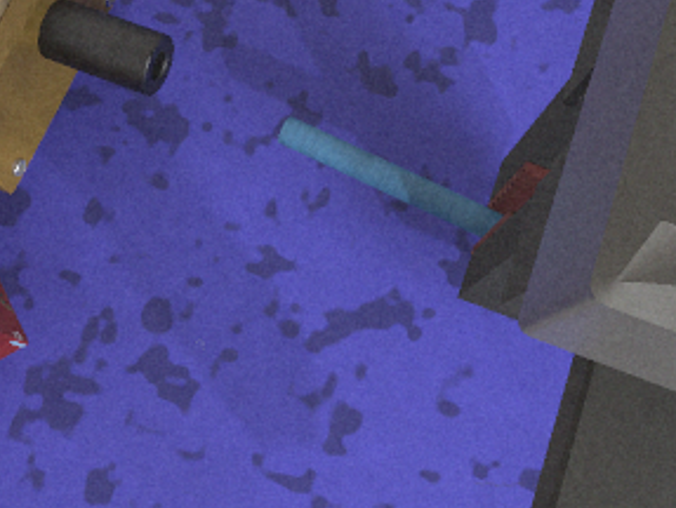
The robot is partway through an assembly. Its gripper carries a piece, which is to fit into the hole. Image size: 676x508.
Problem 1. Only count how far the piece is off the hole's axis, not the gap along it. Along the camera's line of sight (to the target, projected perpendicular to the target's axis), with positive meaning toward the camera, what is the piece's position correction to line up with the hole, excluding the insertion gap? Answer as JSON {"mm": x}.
{"mm": 5}
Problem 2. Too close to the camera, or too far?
Too far.
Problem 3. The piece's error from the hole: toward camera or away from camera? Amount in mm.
Away from camera, 5 mm.
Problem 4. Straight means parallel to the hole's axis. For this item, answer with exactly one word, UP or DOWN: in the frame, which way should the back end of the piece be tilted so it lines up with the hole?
UP
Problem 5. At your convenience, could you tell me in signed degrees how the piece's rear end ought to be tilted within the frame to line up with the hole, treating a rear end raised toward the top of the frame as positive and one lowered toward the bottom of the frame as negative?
+5°
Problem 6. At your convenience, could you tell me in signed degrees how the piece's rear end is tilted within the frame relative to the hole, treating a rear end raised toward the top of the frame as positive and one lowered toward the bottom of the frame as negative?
-5°
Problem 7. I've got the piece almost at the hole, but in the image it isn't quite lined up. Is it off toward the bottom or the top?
bottom
